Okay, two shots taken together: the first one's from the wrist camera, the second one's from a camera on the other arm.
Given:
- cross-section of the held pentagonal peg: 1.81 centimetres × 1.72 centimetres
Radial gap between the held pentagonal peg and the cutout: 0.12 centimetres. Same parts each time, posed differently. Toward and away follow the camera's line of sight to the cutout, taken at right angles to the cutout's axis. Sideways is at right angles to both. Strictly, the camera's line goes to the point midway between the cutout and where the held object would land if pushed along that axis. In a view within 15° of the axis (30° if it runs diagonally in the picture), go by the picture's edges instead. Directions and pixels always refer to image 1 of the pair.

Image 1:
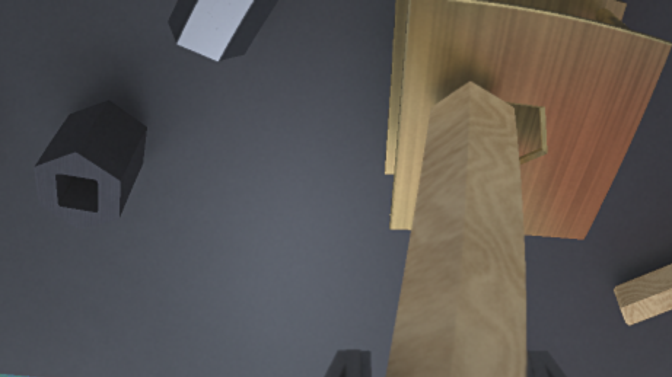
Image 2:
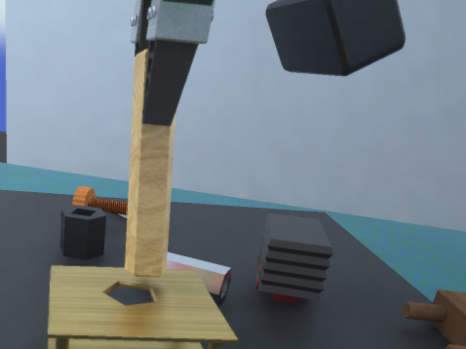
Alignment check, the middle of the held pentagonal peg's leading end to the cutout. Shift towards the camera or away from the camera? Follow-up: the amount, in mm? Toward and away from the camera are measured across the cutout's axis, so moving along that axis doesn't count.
away, 11.8 mm
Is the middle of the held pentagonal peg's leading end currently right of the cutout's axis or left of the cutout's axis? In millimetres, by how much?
left, 5.7 mm
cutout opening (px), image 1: (507, 136)

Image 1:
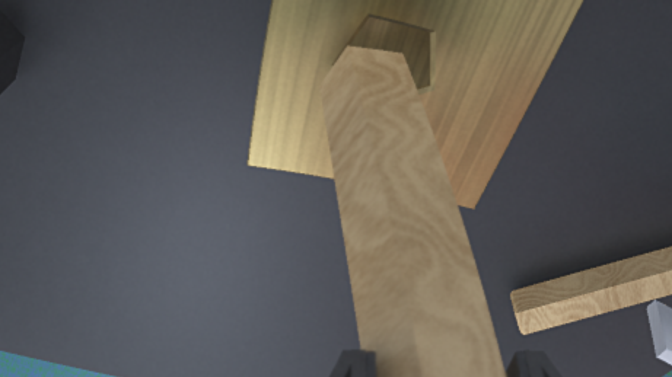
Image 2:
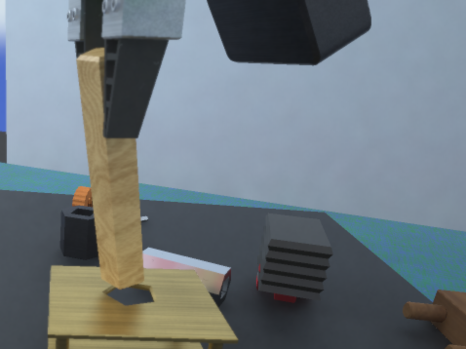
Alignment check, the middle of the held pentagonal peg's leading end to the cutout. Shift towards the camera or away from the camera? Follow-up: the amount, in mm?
towards, 0.8 mm
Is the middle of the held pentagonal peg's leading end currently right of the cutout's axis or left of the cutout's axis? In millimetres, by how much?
left, 5.3 mm
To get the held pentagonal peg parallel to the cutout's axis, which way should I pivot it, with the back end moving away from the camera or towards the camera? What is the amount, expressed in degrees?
towards, 13°
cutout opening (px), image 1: (389, 62)

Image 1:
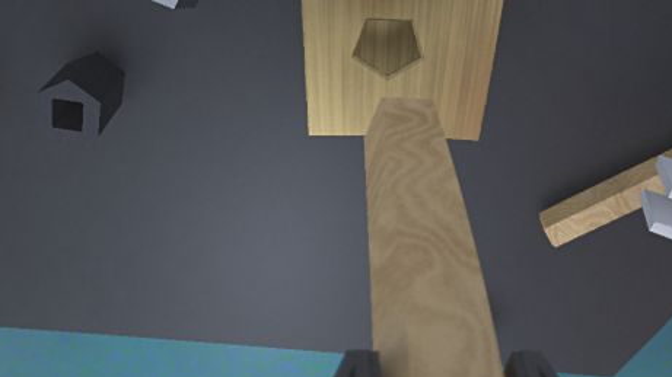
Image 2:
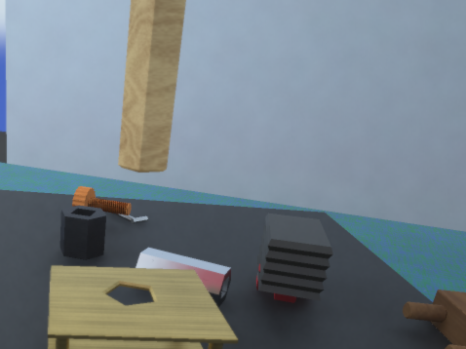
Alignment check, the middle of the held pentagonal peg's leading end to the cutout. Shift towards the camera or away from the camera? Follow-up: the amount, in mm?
0.0 mm
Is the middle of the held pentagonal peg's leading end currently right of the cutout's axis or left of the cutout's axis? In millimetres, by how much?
0.0 mm
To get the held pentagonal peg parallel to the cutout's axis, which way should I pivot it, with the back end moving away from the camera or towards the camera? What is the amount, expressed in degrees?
0°
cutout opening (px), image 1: (388, 47)

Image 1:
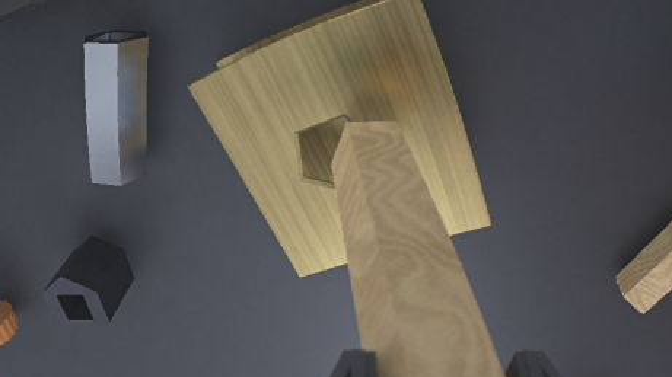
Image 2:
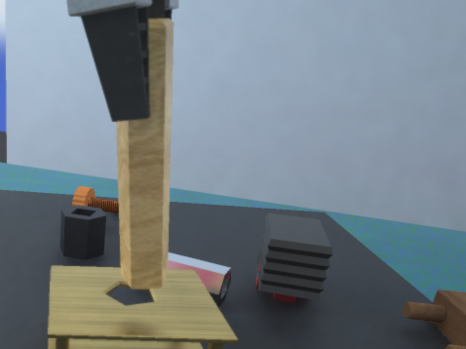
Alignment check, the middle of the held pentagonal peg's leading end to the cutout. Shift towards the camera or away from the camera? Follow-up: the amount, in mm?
away, 8.0 mm
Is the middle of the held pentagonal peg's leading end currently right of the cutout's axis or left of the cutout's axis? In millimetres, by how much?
right, 8.3 mm
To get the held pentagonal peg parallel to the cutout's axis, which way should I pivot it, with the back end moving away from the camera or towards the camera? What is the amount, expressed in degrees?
towards, 2°
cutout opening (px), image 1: (334, 155)

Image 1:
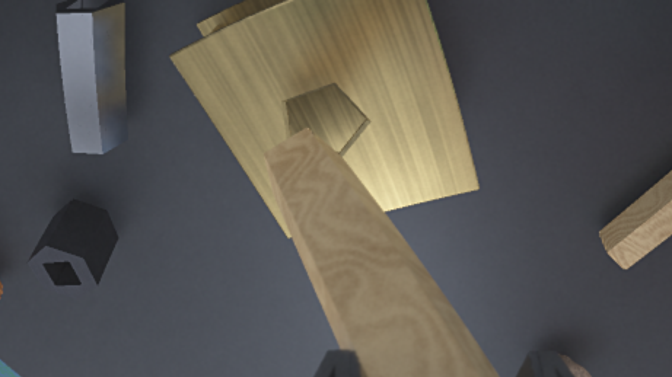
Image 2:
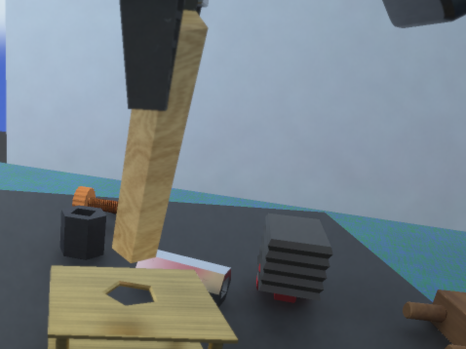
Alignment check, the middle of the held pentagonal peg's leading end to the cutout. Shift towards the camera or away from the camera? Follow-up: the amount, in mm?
towards, 1.8 mm
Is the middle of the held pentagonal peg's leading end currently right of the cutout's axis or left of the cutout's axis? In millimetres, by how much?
left, 4.1 mm
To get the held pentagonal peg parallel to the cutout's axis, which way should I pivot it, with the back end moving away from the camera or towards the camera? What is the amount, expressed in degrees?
away, 11°
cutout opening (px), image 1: (323, 123)
